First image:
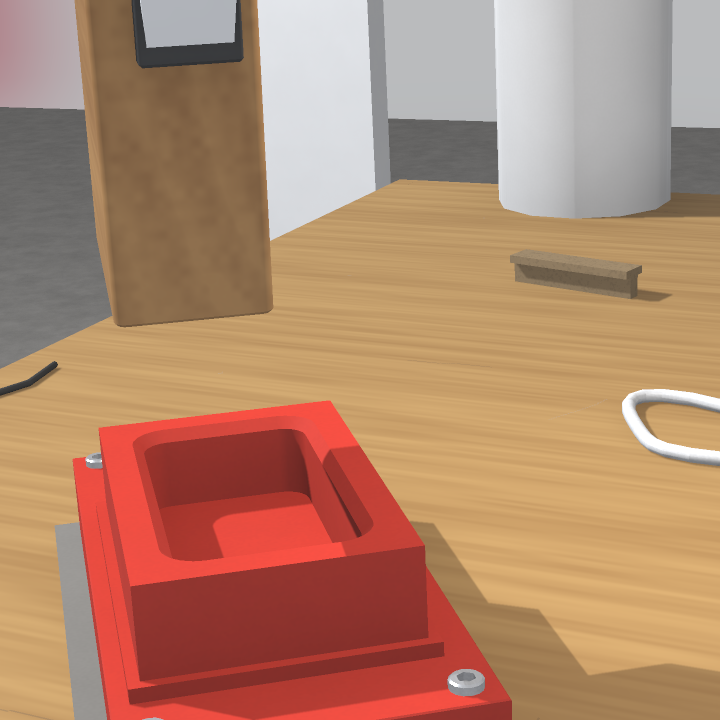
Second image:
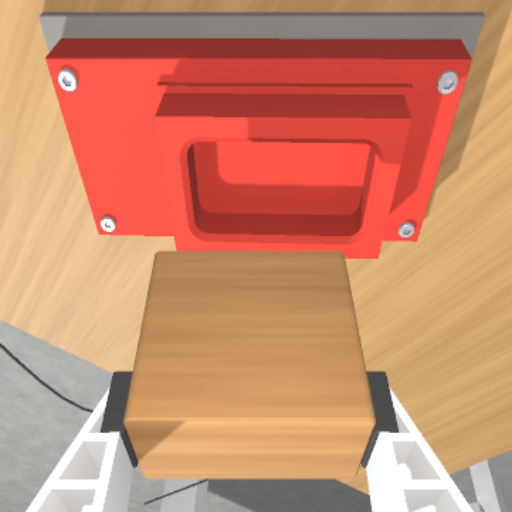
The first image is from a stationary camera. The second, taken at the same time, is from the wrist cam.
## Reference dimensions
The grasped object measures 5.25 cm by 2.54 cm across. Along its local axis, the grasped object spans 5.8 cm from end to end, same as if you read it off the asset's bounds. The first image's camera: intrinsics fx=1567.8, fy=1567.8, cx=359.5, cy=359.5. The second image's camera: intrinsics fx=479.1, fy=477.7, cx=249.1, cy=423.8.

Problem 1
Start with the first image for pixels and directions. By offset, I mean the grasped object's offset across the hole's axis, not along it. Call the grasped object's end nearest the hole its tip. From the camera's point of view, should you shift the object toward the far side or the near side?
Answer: The near side

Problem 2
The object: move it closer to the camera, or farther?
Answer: Closer

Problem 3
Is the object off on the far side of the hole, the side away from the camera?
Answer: Yes

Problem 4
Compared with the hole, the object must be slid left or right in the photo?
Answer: Right

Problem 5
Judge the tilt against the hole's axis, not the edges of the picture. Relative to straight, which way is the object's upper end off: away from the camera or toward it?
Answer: Its upper end is off toward the camera.
